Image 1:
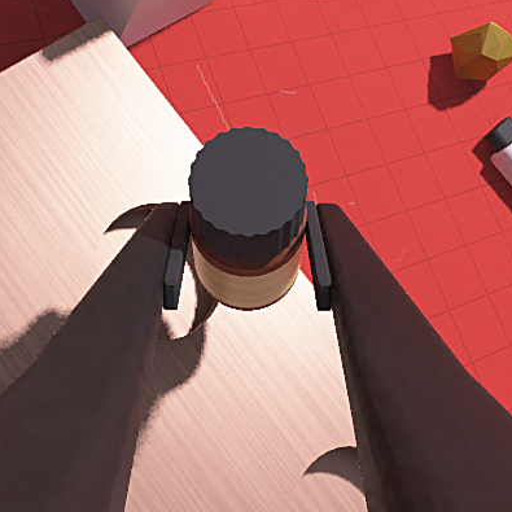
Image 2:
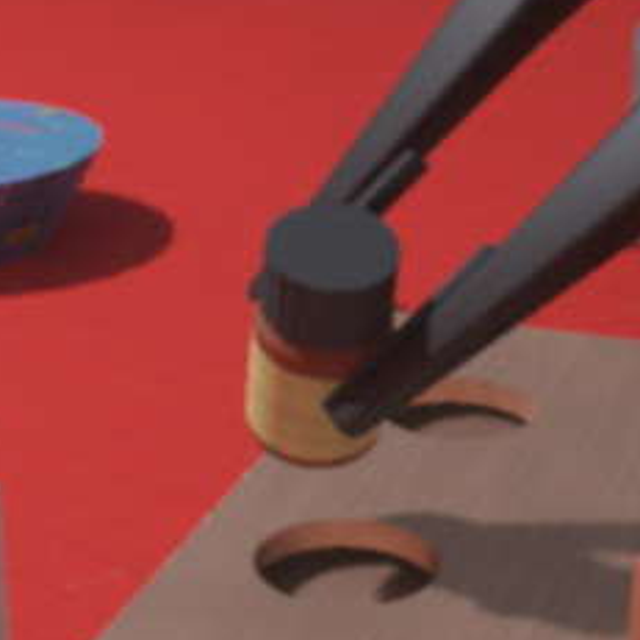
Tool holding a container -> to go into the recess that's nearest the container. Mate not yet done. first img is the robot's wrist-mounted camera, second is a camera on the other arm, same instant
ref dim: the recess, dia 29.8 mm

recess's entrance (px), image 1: (161, 268)
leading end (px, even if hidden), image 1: (247, 261)
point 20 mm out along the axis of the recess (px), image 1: (189, 245)
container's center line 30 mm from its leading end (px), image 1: (247, 200)
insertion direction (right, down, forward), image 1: [-0.36, 0.46, 0.81]
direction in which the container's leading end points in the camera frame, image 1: [0.00, 0.58, 0.81]
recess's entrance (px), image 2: (345, 560)
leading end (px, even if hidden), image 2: (312, 429)
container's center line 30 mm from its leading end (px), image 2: (327, 289)
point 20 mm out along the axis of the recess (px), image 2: (347, 445)
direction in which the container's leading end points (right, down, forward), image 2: [0.00, 0.73, 0.69]
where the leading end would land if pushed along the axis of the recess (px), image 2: (312, 524)
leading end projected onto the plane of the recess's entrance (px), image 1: (219, 280)

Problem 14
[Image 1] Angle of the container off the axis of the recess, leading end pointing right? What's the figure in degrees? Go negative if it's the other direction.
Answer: 21

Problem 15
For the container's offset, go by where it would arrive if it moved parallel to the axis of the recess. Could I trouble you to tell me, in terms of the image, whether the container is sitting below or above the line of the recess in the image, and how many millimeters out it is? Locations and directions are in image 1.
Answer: Below, 1.3 mm

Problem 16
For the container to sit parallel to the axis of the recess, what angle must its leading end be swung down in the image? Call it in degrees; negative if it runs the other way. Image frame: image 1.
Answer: -6

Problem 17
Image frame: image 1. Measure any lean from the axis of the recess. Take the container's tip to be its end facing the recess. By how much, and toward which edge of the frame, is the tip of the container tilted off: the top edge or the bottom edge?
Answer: 6° toward the bottom edge

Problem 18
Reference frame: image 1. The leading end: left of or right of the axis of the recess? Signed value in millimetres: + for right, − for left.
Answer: 13.6

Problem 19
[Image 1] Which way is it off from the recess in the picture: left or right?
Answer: Right
